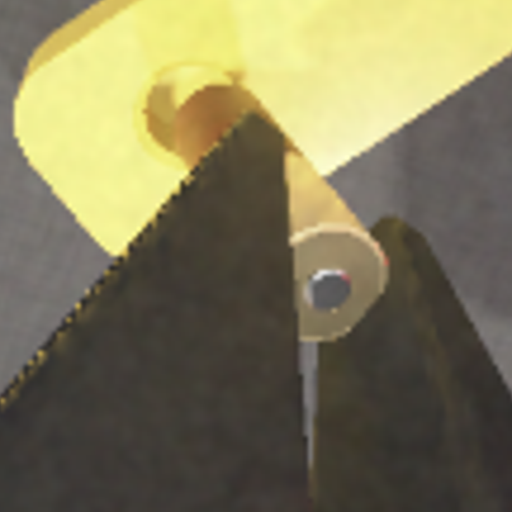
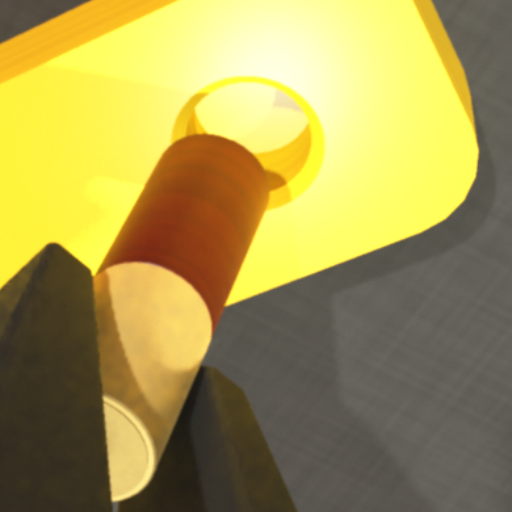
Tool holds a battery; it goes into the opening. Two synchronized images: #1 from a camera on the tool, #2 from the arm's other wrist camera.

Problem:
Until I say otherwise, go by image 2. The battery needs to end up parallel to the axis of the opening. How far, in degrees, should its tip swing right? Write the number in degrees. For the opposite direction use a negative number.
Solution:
-9
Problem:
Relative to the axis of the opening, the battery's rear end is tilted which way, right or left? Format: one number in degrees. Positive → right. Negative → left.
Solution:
-9
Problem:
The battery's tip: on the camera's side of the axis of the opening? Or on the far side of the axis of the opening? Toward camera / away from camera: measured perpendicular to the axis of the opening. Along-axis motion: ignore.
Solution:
Far side
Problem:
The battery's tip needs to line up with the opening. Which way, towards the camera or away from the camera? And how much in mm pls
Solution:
1.6 mm towards
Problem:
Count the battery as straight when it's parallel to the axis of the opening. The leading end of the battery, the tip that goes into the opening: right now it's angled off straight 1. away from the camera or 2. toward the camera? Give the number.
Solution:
2
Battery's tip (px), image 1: (219, 127)
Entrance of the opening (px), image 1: (193, 116)
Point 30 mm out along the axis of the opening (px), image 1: (202, 206)
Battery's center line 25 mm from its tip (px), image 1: (263, 193)
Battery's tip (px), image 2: (212, 184)
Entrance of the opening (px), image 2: (247, 146)
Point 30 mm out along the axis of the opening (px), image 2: (230, 276)
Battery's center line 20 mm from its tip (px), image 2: (168, 275)
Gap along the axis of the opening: 7.9 mm
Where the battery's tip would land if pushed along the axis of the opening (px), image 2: (217, 153)
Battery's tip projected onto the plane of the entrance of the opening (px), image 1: (216, 106)
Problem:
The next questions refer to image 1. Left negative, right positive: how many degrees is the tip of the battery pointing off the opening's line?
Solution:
-10°
